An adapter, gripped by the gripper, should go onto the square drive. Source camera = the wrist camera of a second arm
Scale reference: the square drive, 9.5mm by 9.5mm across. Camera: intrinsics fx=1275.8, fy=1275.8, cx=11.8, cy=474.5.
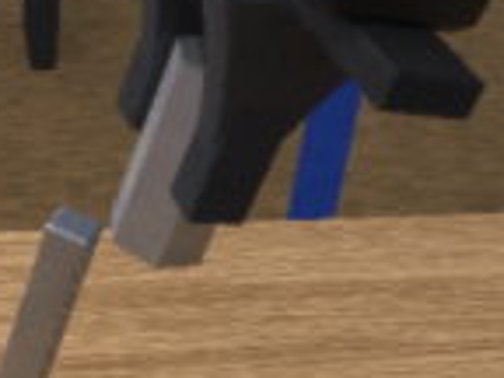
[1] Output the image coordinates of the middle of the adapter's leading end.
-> (154,241)
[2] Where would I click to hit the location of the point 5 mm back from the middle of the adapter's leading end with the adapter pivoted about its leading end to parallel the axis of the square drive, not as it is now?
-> (162,220)
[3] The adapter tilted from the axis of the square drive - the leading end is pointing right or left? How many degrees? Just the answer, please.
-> Left, 0.3 degrees
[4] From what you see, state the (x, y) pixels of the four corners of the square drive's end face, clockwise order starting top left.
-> (65,205), (101,223), (87,241), (50,223)
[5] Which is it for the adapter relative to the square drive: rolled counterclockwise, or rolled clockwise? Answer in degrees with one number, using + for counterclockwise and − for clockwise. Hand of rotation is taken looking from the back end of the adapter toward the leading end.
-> 20.3
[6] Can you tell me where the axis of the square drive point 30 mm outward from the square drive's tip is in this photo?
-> (124,85)
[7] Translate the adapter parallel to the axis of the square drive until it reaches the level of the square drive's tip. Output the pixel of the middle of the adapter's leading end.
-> (150,251)
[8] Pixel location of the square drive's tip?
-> (76,223)
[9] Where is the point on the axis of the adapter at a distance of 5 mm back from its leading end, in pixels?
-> (163,219)
